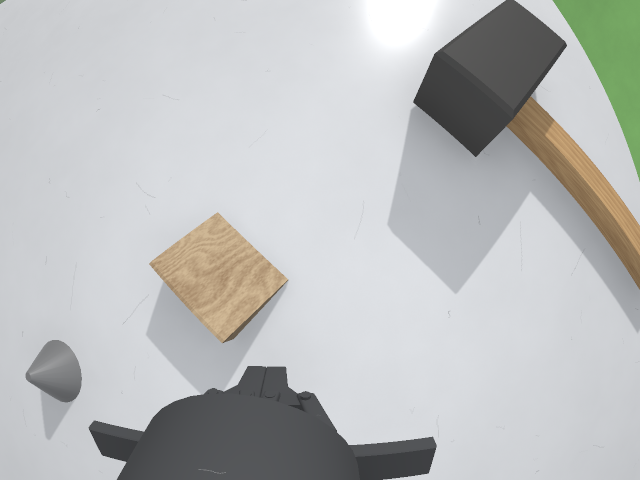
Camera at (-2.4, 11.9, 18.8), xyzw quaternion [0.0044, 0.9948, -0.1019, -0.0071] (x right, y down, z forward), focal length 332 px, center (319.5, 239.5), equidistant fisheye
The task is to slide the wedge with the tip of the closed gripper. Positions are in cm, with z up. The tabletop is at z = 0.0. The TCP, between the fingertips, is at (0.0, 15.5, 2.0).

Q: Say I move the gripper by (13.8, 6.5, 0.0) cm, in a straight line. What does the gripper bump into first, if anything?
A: Nothing

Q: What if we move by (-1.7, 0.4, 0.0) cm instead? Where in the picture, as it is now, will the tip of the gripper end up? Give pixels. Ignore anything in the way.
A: (300, 385)

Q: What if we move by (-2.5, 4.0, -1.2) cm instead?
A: (318, 440)
